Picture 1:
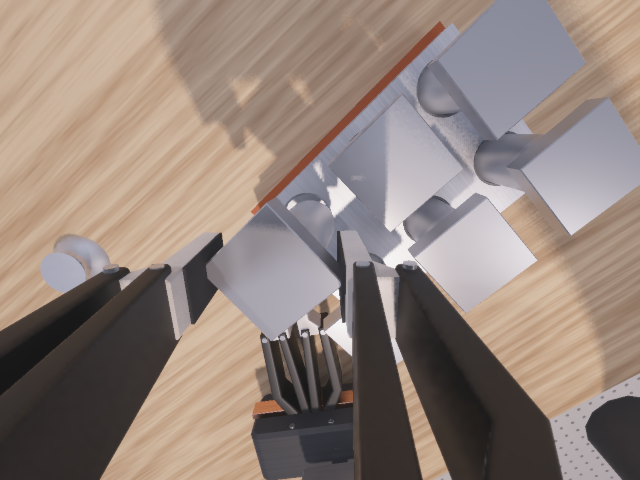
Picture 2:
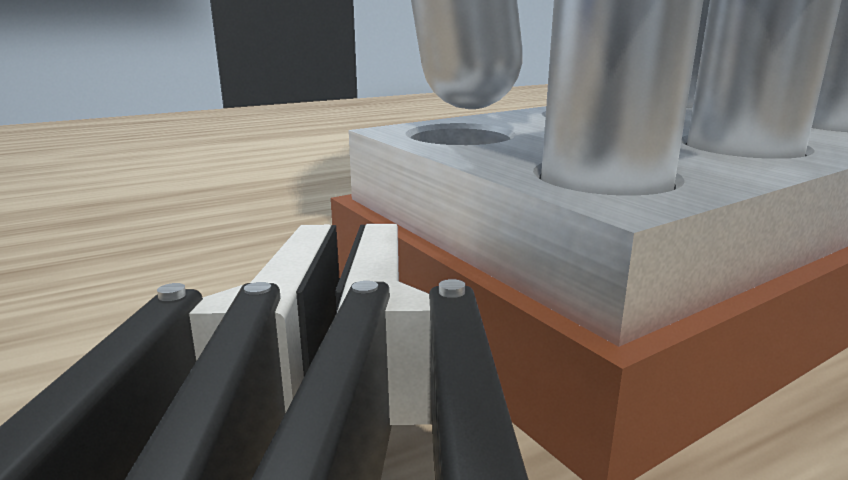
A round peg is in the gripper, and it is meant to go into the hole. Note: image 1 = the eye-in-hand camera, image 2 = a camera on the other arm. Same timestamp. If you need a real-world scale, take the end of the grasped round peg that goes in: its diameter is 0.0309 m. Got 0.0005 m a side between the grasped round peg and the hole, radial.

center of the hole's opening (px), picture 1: (307, 217)
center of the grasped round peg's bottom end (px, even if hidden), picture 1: (314, 219)
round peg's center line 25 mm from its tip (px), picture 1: (306, 229)
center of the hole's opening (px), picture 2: (460, 133)
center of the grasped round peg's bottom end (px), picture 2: (478, 107)
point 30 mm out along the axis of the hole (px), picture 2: (462, 33)
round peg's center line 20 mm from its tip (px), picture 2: (469, 41)
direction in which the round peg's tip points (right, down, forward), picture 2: [0.17, 0.93, 0.33]
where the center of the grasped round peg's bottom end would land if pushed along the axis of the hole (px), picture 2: (477, 133)
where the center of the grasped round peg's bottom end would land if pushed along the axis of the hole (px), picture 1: (315, 216)
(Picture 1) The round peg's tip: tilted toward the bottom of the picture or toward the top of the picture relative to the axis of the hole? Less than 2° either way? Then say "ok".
ok
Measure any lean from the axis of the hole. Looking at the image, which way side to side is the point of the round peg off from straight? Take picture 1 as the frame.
Right
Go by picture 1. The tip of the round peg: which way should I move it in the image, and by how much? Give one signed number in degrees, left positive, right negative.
10°
